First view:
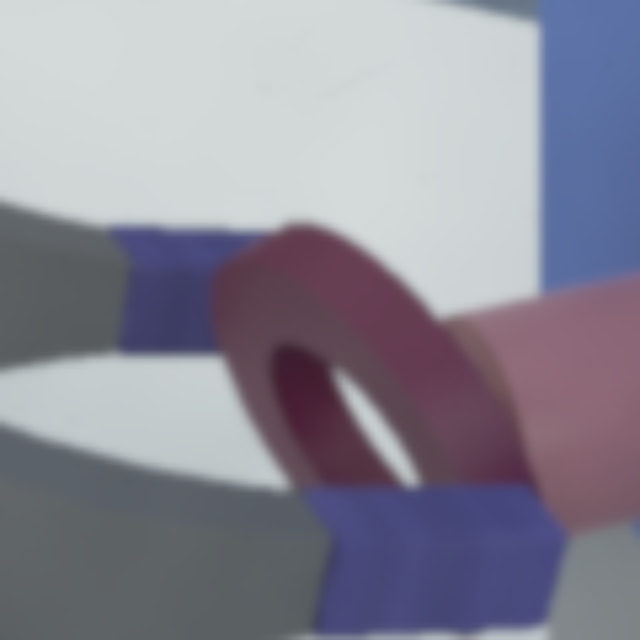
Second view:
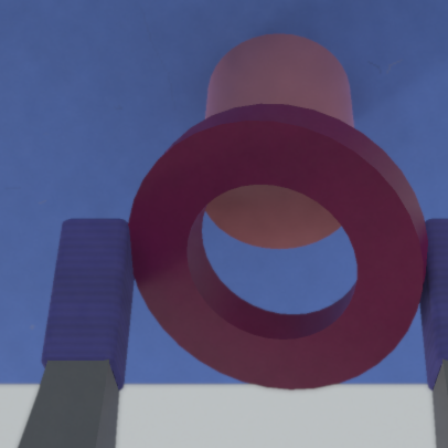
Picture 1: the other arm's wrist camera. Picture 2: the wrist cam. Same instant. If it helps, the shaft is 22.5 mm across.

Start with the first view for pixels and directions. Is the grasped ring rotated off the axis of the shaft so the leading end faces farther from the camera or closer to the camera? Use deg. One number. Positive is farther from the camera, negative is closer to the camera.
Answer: 4
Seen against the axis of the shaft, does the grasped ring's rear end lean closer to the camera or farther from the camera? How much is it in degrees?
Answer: 4° closer
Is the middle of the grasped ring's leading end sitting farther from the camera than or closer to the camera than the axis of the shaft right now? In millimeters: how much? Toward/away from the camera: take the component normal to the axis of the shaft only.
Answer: 1.8 mm closer
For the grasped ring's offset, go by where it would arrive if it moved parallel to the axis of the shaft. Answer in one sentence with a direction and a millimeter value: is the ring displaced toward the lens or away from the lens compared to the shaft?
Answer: It is displaced 1.8 mm toward the lens.
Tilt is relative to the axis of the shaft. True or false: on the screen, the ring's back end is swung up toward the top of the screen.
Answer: False
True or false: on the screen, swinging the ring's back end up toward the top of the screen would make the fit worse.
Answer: False
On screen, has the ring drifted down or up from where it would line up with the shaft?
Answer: Up
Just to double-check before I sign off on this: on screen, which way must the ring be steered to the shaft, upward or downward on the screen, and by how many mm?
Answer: Downward, 3.3 mm
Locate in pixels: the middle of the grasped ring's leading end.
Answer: [407, 415]
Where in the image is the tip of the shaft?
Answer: [479, 435]
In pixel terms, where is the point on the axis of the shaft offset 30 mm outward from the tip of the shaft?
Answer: [165, 511]
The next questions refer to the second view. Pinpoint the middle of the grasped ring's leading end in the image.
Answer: [282, 242]
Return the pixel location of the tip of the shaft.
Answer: [279, 189]
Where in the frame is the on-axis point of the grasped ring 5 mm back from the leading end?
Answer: [273, 259]
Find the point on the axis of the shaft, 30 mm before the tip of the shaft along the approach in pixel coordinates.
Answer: [280, 354]
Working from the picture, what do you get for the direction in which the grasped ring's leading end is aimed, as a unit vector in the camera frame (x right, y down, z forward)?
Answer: [0.24, -0.46, 0.85]
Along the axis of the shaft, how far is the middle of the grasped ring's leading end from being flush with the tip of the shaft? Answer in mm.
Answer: 6.8 mm
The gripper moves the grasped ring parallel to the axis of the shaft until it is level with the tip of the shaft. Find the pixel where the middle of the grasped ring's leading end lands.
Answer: [281, 210]
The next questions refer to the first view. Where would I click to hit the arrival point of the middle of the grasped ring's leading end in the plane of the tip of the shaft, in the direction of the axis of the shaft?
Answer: [476, 398]
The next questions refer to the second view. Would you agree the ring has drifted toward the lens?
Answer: No
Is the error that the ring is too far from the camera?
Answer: Yes
